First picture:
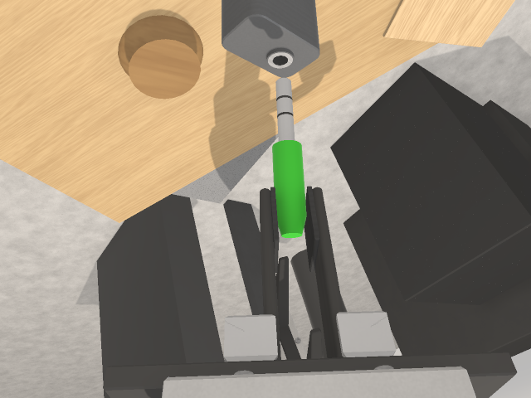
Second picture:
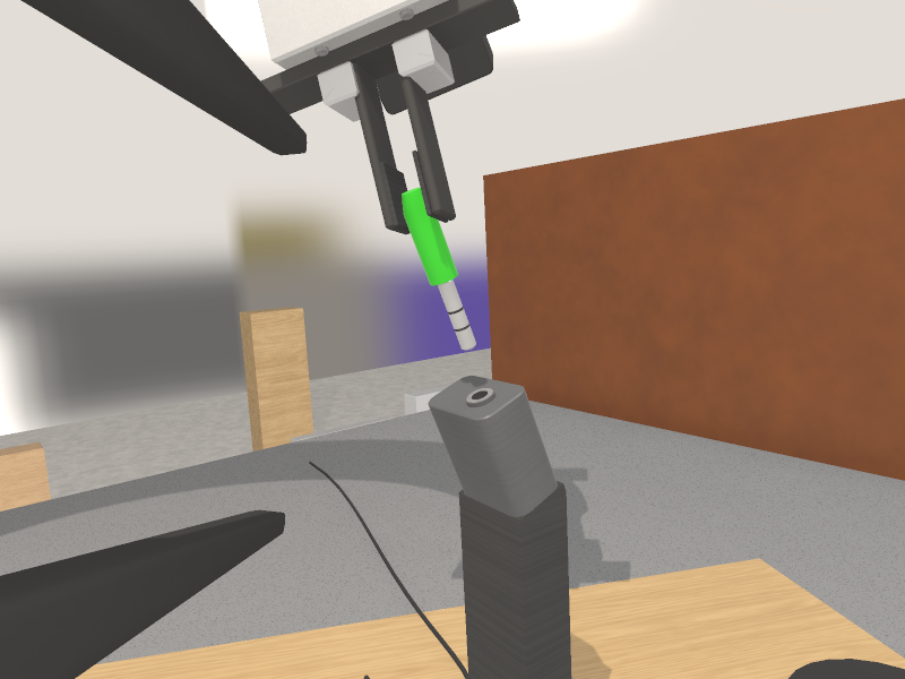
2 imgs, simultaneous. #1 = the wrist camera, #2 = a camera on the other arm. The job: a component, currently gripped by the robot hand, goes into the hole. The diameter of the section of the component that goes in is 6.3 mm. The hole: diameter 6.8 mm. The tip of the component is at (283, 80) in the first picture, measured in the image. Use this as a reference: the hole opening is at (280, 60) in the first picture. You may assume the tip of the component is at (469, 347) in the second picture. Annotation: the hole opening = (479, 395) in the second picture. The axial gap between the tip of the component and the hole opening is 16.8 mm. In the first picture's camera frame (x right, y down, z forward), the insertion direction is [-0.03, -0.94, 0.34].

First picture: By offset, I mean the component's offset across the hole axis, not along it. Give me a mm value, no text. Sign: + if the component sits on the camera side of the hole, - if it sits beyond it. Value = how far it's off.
9.2
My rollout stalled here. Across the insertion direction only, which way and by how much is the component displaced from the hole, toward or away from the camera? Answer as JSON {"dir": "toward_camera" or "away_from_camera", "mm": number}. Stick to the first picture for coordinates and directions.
{"dir": "toward_camera", "mm": 9.2}
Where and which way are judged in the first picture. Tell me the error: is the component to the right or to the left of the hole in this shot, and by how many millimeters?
To the right, 0.8 millimeters
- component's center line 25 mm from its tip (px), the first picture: (286, 135)
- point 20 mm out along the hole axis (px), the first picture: (282, 99)
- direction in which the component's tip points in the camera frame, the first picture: [-0.03, -0.94, 0.33]
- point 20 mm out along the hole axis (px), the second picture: (463, 350)
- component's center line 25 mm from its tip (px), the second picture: (448, 290)
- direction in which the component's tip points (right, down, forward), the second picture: [0.34, 0.88, 0.34]
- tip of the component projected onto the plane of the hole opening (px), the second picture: (483, 384)
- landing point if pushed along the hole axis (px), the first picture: (281, 46)
